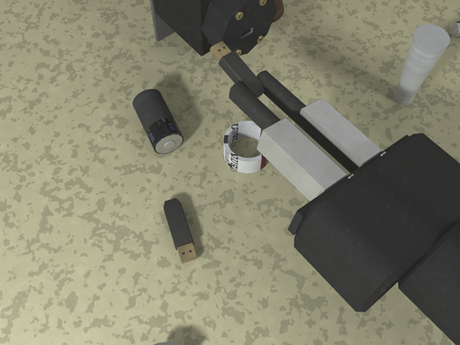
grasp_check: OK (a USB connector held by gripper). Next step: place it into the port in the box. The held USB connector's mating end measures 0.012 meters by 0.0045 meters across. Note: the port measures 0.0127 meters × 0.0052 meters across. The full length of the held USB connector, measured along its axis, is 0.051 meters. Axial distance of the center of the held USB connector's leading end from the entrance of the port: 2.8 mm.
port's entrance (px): x=246, y=33
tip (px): x=215, y=45
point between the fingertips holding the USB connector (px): x=246, y=83
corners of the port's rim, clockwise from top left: x=240, y=34, x=252, y=27, x=252, y=32, x=240, y=39
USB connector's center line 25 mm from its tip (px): x=236, y=69
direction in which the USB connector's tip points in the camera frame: [-0.64, -0.77, 0.09]
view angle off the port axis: 59°
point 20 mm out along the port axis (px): x=263, y=47
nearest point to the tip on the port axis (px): x=249, y=35
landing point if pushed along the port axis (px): x=213, y=43
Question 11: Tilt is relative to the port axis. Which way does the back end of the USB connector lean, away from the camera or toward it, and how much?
Away from the camera, 16 degrees.
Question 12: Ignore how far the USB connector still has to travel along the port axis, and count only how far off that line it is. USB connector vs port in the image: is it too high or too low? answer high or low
low
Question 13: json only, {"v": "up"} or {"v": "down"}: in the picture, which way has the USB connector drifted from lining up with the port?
{"v": "down"}
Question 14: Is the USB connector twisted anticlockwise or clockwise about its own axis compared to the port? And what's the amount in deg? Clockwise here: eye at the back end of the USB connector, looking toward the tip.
Hard to tell from this view: somewhere between 24° clockwise and 6° anticlockwise. I'd look again from closer, or from another side.
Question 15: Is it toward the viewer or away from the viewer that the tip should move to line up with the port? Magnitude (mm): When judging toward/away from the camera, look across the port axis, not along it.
28.3 mm away
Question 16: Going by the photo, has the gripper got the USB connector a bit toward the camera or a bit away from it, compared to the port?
A bit toward the camera, 28.3 mm.
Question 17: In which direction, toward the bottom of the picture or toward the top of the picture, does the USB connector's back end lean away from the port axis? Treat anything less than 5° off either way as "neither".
down
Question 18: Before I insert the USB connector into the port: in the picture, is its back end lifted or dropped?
Dropped
